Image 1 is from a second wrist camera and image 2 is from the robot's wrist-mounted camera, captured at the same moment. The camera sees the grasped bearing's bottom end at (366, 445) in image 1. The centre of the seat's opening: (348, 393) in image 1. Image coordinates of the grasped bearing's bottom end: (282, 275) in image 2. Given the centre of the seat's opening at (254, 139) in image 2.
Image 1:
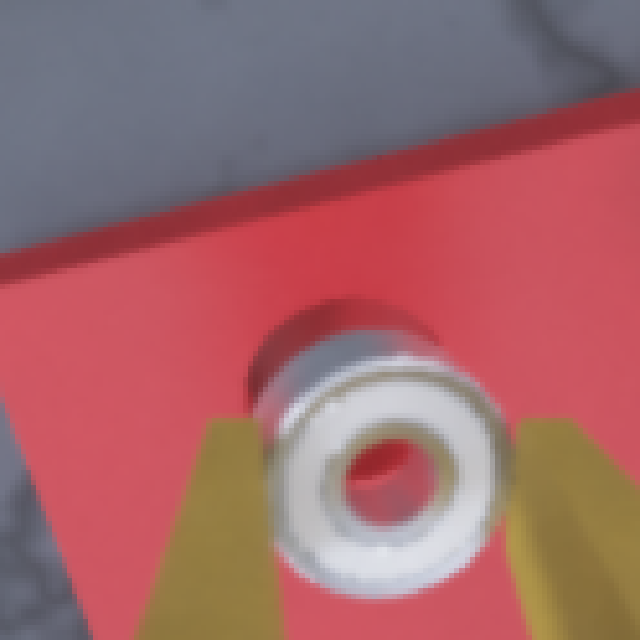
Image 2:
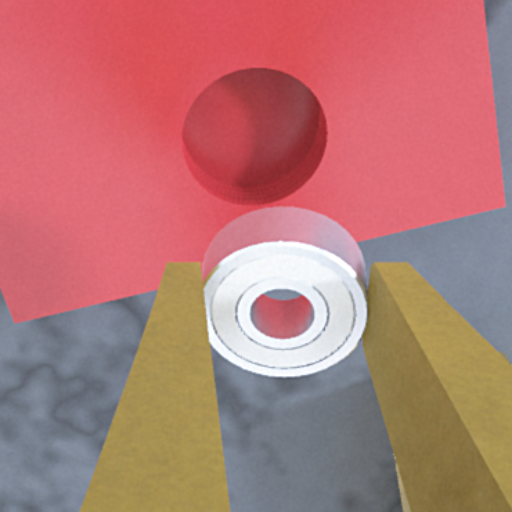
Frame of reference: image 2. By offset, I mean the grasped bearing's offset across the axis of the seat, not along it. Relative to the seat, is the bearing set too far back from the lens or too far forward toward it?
Too far back from the lens, 8 mm.

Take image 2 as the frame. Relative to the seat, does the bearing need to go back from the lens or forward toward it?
Forward toward the lens, 8 mm.

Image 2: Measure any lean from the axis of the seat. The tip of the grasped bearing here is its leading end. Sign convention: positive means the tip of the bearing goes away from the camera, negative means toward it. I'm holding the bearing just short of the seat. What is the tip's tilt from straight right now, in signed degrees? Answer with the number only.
-5

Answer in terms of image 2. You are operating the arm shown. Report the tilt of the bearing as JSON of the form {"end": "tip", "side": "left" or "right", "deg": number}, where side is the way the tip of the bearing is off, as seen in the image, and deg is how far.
{"end": "tip", "side": "right", "deg": 9}

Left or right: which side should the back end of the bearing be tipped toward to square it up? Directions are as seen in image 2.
Right

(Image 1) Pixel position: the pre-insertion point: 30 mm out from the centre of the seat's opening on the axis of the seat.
(387, 576)

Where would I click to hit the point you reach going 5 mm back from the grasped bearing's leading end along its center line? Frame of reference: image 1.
(382, 471)

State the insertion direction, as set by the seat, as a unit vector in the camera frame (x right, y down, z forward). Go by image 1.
[0.00, -0.48, 0.87]

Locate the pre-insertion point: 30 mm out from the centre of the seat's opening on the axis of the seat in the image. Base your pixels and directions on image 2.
(281, 236)

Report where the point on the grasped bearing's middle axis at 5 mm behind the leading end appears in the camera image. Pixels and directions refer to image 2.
(282, 301)

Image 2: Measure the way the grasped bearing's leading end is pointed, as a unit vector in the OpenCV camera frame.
[0.12, -0.57, 0.81]

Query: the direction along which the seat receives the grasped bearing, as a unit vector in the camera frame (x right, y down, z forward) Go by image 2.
[0.00, -0.47, 0.88]

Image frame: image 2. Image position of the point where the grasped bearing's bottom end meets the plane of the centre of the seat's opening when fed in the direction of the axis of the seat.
(261, 193)

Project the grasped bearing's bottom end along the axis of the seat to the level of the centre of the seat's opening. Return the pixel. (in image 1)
(337, 316)

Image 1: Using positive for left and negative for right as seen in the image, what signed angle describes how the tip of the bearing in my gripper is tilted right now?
9°

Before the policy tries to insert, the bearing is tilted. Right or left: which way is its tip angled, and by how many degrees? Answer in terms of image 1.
Left, 9 degrees
